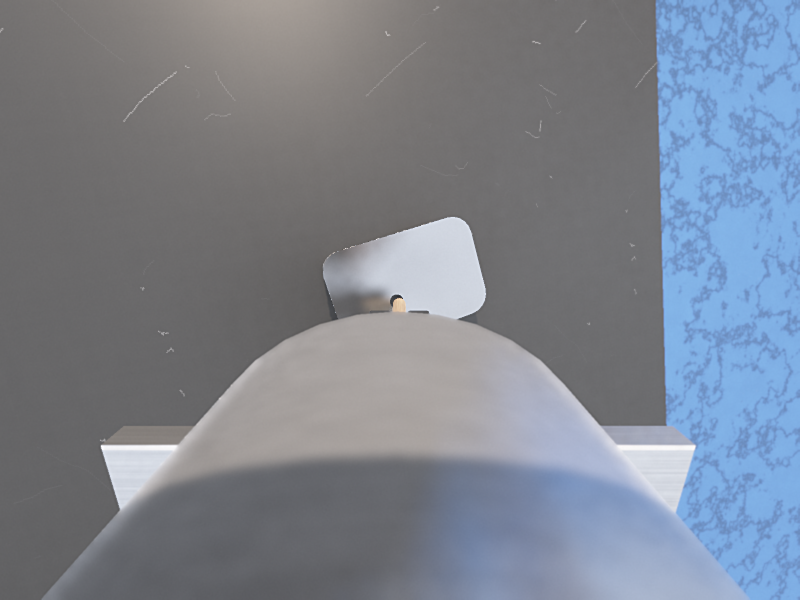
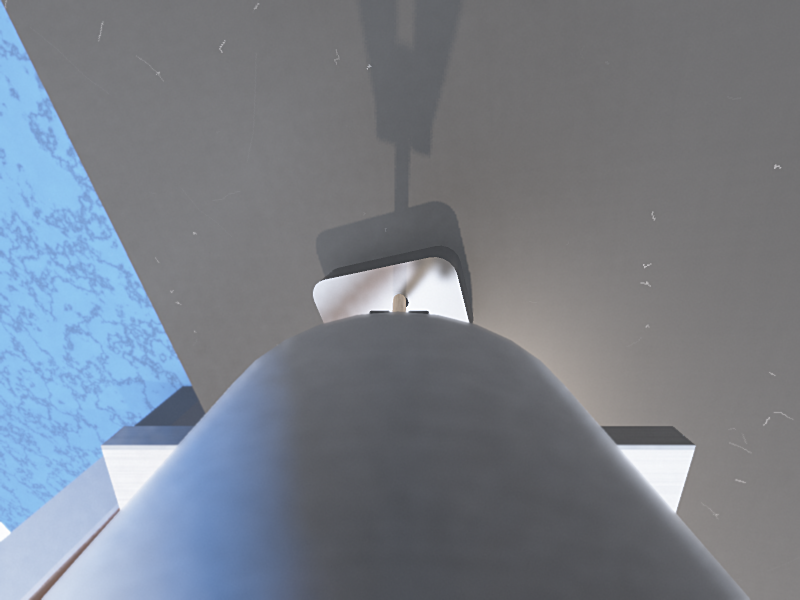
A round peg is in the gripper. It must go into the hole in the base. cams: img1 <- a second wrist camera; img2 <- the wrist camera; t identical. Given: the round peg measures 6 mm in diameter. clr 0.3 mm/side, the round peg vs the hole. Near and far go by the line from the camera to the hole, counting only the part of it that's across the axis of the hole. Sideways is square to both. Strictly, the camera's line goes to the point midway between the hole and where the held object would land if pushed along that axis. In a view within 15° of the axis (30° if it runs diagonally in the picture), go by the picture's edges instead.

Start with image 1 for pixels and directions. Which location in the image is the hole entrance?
[396, 301]

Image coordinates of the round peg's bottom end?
[399, 304]

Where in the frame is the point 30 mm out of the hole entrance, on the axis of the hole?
[414, 311]

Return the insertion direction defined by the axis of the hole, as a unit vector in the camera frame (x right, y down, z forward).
[-0.24, -0.13, 0.96]

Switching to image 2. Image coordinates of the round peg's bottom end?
[399, 300]

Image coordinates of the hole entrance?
[402, 302]

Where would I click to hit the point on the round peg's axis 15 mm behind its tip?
[399, 310]

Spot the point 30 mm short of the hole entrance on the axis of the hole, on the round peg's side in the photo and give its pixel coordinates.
[384, 335]

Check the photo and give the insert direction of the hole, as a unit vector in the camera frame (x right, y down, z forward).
[0.24, -0.43, 0.87]

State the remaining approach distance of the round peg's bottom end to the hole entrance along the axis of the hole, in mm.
1 mm

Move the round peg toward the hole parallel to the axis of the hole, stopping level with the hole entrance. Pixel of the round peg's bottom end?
[399, 299]

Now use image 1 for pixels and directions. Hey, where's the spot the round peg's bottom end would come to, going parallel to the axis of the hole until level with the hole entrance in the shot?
[398, 304]

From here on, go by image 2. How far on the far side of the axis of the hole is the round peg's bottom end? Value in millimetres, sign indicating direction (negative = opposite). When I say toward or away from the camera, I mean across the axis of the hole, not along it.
-1

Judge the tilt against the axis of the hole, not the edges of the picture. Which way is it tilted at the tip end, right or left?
left

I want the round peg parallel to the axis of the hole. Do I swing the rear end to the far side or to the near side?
Far side

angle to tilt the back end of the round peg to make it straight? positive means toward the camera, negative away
-14.7°

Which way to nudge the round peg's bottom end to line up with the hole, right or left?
Right

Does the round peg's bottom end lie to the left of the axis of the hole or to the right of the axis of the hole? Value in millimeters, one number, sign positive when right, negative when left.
-2

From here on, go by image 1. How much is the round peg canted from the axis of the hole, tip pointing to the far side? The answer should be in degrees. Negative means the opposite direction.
7.2
